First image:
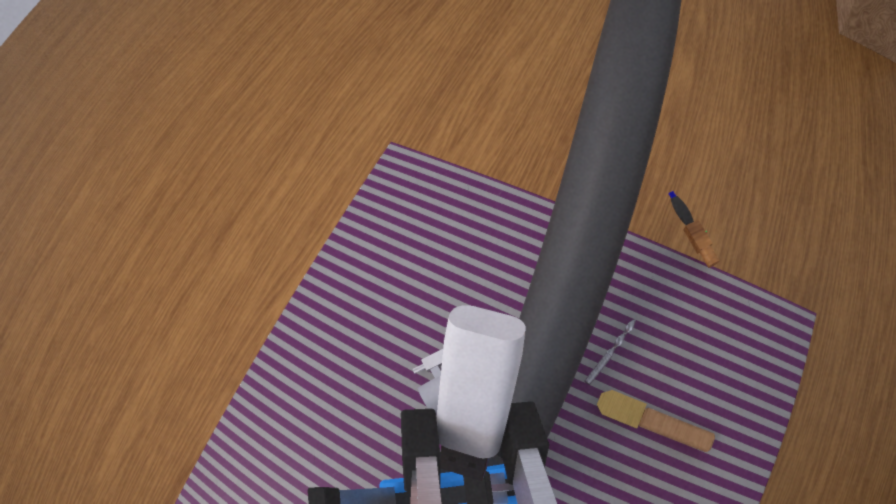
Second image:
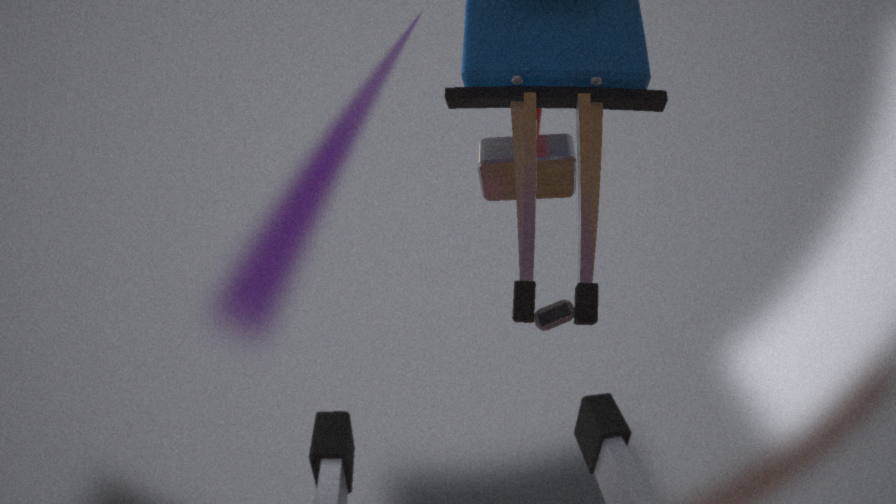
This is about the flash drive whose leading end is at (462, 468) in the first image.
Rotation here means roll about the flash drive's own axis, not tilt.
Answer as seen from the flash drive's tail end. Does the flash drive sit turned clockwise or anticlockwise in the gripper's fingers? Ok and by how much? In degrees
25° clockwise
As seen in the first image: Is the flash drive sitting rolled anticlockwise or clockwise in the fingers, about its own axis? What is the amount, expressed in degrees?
25° clockwise
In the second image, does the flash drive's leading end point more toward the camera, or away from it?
Toward
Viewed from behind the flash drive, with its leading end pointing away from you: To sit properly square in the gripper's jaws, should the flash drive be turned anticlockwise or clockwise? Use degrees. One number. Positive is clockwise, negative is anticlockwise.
-25
